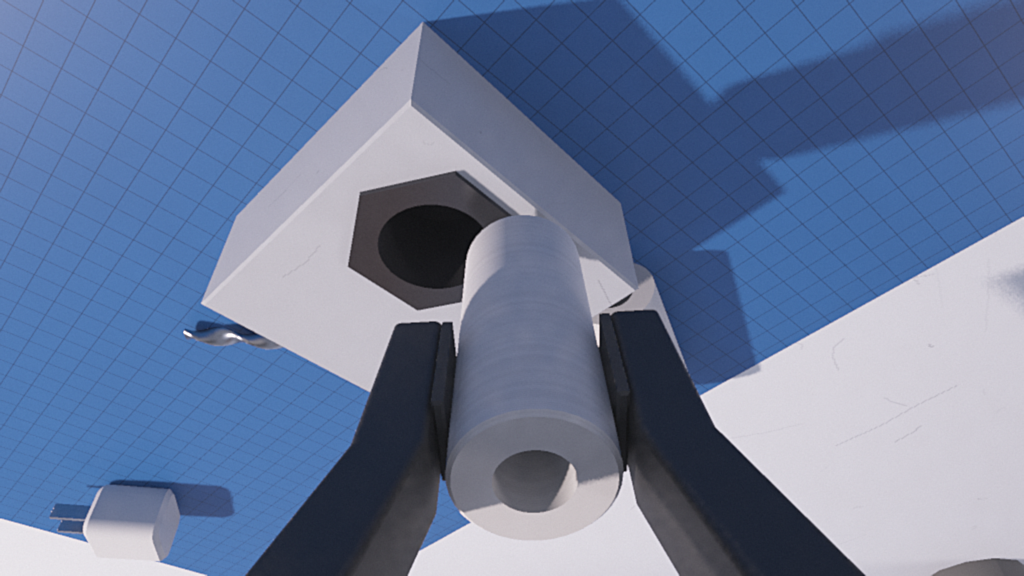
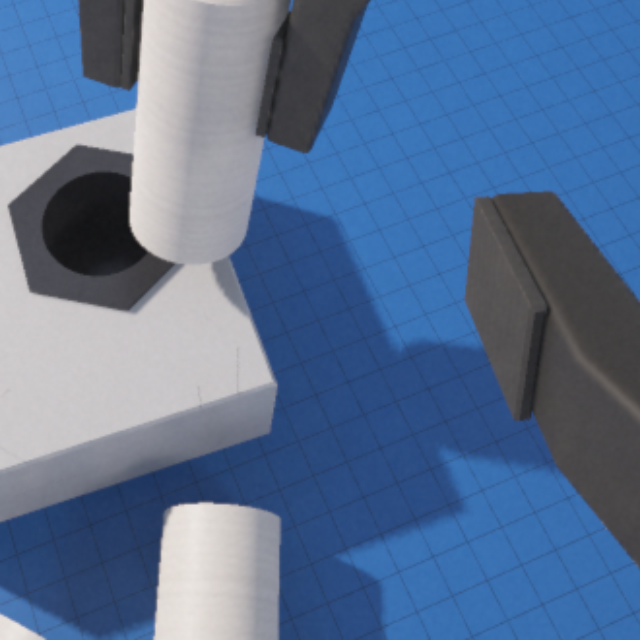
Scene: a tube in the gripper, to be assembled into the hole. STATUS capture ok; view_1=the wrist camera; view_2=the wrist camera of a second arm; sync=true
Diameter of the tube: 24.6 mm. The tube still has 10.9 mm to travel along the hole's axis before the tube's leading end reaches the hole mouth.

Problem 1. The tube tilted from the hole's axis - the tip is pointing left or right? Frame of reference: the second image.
left

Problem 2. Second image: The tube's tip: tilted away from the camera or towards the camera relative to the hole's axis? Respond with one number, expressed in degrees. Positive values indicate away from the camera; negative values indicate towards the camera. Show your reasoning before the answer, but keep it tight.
Tip at [188, 219]
50 mm back along its center line: [213, 24]
If it were straight, that would be at [180, 76]
The difference has a component of 53.8 px away from the camera
At about 4.73 px/mm, that's 53.8 / 4.73 = 11.4 mm
Its rear end leans asin(11.4 / 50) = 13° that way, so its tip points towards the camera
Answer: -13

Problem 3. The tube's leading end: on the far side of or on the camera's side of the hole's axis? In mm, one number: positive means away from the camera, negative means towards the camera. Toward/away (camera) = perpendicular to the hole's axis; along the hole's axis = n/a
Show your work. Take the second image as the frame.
The second image: tip at [188, 219], hole at [100, 222]
The first image: tip at [522, 267], hole at [434, 249]
Let g be the gap along the axis, d the offset away from the second image's camera, and s the offset to the right in the second image
s ≈ 18.8 mm
In the second image it looks -3.4 mm out along the axis: 0.48 g + 0.87 d - 0.08 s = -3.4
In the first image it looks 2.2 mm out along the axis: 0.67 g - 0.54 d - 0.51 s = 2.2
Solving: g = 11.0 mm, d = -8.2 mm
Answer: -8.2
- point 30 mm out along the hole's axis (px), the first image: [426, 348]
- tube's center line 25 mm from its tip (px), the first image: [526, 329]
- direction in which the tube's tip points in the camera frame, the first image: [-0.01, -0.49, 0.87]
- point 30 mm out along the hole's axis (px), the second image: [84, 150]
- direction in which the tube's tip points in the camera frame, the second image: [-0.09, 0.71, 0.70]
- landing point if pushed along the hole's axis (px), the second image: [190, 242]
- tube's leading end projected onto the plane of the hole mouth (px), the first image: [521, 234]
